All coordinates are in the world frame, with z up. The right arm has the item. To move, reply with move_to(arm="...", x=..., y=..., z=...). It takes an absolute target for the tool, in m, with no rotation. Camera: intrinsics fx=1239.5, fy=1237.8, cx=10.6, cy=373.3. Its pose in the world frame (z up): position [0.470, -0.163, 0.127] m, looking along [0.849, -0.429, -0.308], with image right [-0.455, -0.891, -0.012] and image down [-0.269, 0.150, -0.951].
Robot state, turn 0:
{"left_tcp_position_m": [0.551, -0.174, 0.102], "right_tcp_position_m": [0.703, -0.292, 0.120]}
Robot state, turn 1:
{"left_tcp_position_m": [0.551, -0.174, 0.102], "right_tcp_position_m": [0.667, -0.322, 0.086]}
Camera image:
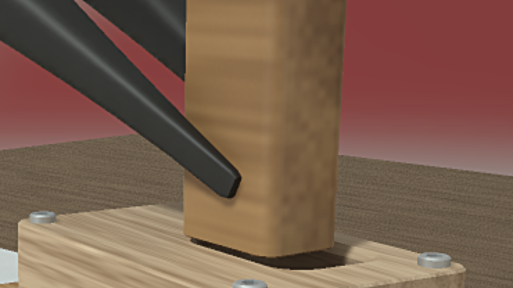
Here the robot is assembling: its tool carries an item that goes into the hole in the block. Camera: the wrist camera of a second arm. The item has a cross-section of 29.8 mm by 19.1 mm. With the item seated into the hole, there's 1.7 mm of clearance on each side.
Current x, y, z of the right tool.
[0.667, -0.322, 0.086]
